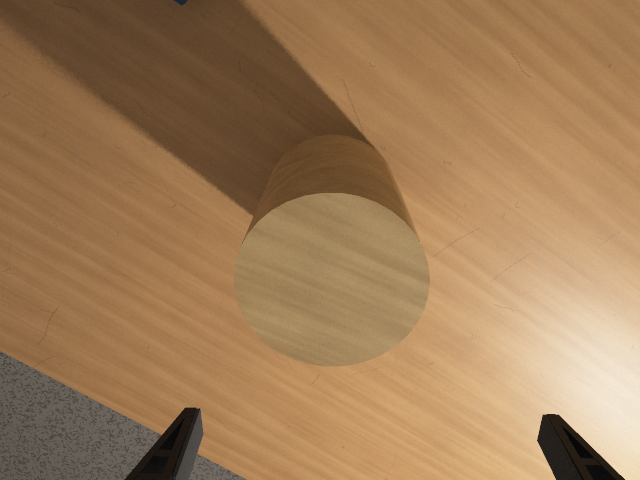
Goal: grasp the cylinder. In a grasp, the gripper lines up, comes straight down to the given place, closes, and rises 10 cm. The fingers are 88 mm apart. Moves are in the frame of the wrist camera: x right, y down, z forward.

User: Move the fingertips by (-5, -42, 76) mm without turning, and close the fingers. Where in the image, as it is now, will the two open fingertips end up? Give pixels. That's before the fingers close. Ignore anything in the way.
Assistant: (233, 254) and (447, 257)

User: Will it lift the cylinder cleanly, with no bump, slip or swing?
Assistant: Yes
